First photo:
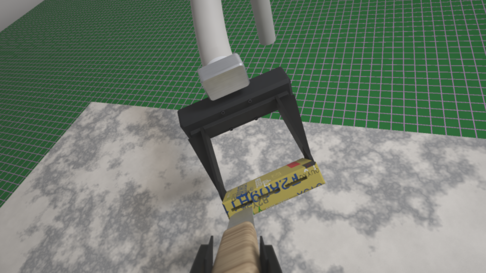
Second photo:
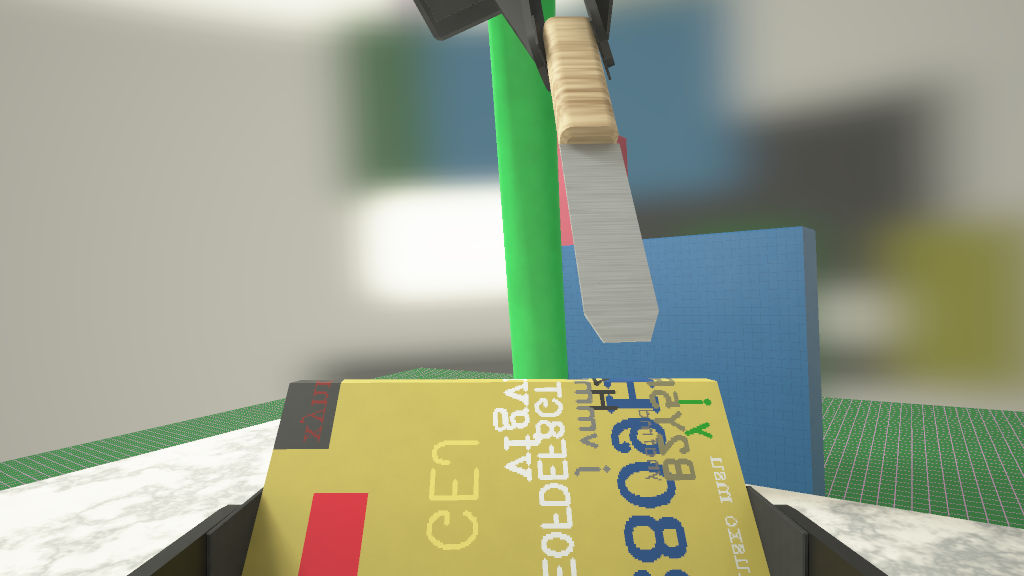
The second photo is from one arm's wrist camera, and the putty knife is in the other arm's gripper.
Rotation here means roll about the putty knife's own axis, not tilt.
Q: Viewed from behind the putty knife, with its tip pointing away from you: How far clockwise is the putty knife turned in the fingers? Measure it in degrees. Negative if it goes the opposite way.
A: -24
